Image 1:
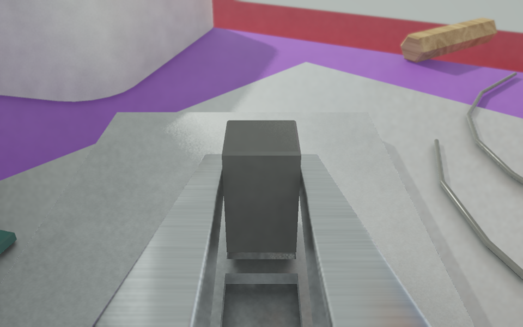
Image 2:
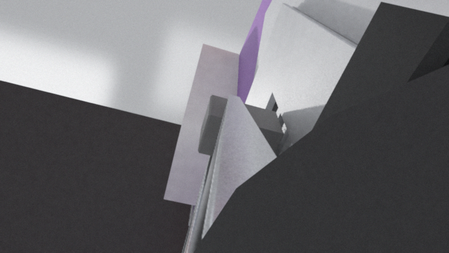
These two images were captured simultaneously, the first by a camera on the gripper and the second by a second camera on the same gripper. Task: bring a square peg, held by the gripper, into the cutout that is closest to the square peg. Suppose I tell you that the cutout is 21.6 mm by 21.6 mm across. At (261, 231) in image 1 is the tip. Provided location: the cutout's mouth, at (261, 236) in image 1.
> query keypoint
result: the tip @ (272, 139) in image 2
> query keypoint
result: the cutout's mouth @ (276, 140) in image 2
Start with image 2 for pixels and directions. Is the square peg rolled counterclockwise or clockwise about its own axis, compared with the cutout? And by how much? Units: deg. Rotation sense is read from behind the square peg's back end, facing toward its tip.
0 degrees
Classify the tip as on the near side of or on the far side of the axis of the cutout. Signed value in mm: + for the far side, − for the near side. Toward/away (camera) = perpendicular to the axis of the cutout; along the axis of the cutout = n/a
0.1
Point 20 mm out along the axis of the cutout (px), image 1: (261, 186)
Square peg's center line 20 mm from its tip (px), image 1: (261, 180)
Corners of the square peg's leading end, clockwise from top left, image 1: (233, 213), (289, 213), (293, 252), (229, 252)
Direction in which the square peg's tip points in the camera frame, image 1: [0.00, 0.86, 0.51]
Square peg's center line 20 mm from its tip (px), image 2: (235, 130)
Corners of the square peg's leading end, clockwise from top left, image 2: (276, 114), (283, 134), (268, 167), (263, 144)
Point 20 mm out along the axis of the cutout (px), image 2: (238, 131)
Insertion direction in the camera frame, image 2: [0.96, 0.24, 0.14]
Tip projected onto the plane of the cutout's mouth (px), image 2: (276, 140)
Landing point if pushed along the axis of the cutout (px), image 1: (261, 236)
